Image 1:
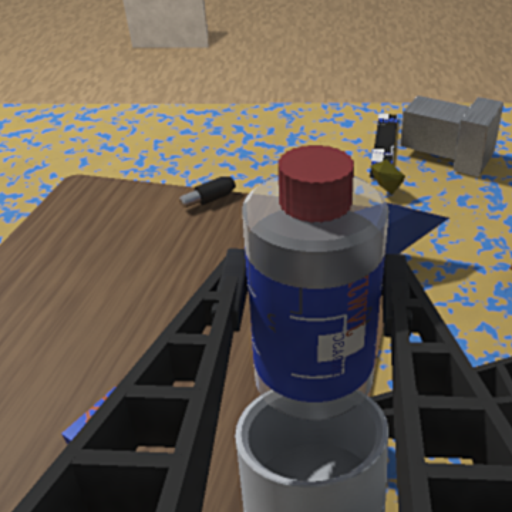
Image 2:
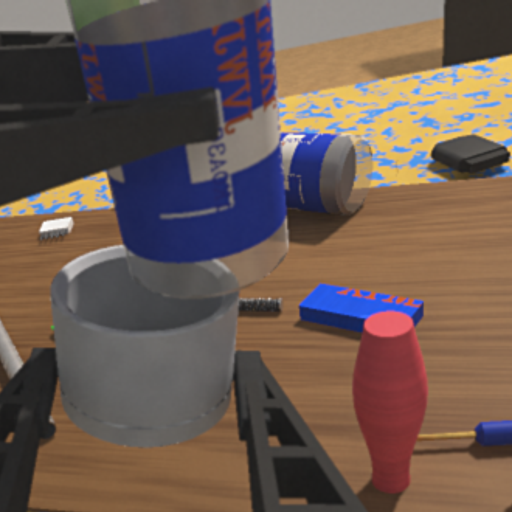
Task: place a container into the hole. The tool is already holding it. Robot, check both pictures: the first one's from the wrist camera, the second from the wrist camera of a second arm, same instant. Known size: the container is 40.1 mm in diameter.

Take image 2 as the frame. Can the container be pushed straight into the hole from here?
Not yet. Swing the container's back end 10.4 deg right, pivoting on its leading end. Shift the container 16 mm left and 2 mm farther from the camera. Then guide it straight in.
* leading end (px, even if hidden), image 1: (314, 376)
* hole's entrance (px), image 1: (312, 427)
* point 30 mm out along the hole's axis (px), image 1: (309, 351)
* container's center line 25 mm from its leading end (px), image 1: (314, 323)
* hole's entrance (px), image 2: (144, 284)
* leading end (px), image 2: (208, 260)
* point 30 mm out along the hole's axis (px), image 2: (143, 171)
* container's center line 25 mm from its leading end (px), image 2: (193, 164)
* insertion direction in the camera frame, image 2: [0.00, 0.80, 0.60]
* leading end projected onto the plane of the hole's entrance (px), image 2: (207, 288)
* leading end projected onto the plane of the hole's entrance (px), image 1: (314, 394)
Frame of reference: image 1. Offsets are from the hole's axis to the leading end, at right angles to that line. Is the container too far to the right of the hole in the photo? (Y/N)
Y
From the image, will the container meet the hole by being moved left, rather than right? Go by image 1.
Yes
